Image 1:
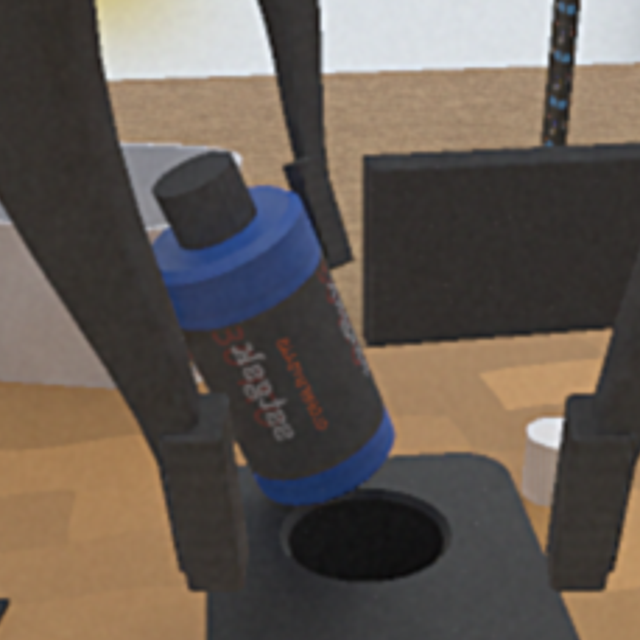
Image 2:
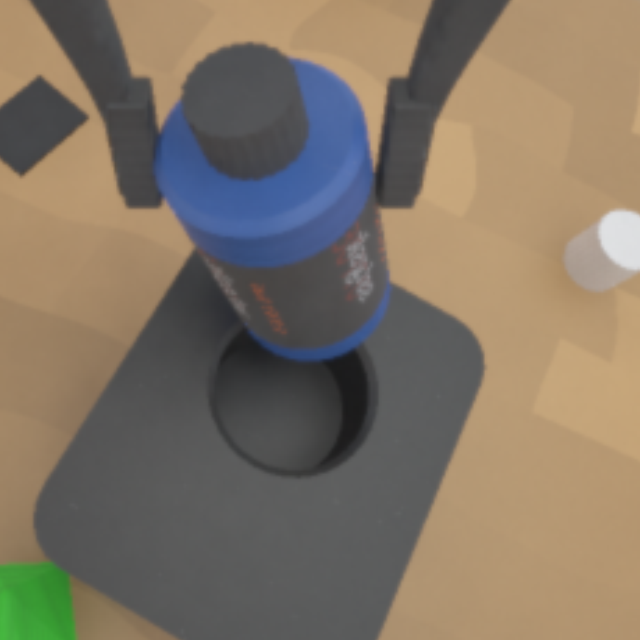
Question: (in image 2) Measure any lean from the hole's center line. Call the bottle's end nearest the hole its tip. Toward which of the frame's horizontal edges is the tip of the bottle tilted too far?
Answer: Toward the bottom edge
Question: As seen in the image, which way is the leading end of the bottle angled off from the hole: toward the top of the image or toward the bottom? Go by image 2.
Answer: bottom
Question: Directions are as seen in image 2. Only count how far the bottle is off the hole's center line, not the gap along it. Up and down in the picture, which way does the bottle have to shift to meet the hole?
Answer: Down
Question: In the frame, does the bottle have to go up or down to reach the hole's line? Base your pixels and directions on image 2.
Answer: It has to go down in the frame.
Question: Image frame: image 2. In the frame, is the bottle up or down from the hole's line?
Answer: It's up from the line in the frame.
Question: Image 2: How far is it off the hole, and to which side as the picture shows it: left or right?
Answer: 3.5 mm to the right
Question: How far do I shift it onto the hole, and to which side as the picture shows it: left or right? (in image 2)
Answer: 3.5 mm to the left
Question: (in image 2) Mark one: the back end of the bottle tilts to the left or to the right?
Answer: left
